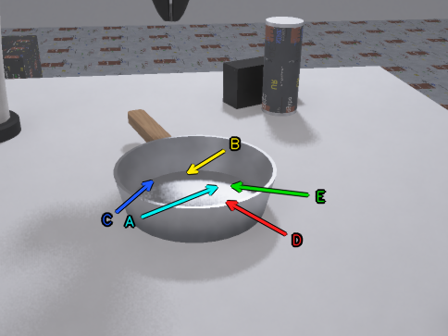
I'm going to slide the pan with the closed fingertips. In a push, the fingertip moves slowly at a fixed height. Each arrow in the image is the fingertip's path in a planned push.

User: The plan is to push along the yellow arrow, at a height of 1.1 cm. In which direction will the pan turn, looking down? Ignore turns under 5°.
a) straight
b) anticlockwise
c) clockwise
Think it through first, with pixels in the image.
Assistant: The push goes from (223, 151) to (188, 172).
In the image, it goes mostly left.
The center of mass is at (192, 188).
The push's line passes above the center of mass.
Pushing left, above the center of mass, turns it counterclockwise.
Answer: b
